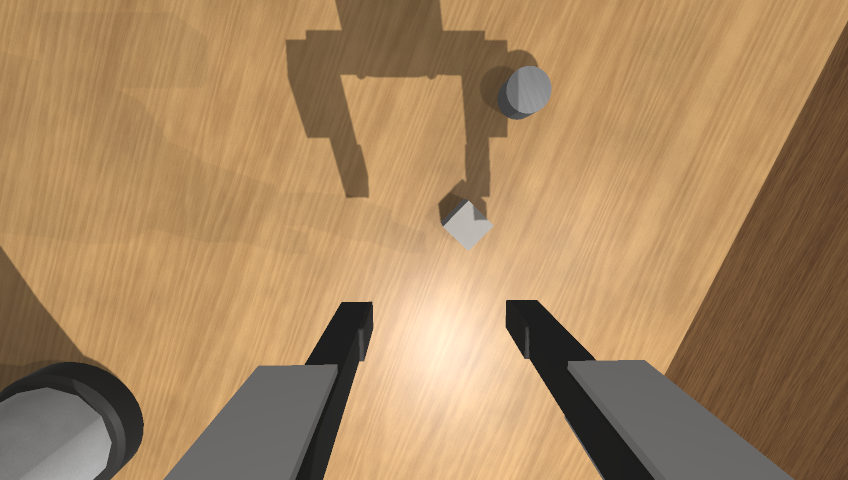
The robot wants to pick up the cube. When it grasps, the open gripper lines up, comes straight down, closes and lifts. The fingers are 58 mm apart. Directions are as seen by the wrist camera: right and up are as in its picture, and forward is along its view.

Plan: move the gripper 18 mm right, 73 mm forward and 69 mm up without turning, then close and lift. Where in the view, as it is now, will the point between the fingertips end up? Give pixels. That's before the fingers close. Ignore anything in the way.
(463, 182)

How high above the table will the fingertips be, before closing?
8 mm

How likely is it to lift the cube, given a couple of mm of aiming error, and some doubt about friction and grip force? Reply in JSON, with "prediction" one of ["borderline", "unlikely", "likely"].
{"prediction": "unlikely"}
